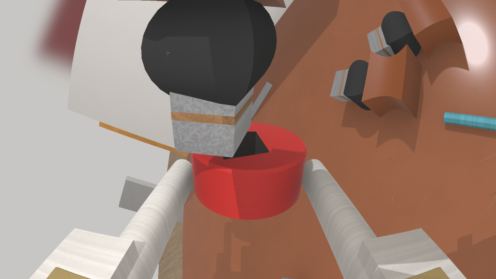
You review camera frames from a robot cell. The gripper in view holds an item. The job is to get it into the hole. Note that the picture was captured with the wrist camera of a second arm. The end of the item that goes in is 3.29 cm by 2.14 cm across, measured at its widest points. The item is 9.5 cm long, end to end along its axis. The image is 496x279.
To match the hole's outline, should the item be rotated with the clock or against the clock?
against
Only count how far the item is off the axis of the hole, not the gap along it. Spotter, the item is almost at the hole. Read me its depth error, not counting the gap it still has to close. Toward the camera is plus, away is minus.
+19.7 mm
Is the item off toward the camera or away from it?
toward
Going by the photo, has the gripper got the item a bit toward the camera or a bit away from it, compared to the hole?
A bit toward the camera, 19.7 mm.
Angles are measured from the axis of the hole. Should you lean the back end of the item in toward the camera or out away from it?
away
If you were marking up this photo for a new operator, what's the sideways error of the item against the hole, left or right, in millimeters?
Left, 10.6 mm
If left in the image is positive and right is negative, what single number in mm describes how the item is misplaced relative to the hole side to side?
+10.6 mm
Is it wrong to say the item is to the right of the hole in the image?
Yes
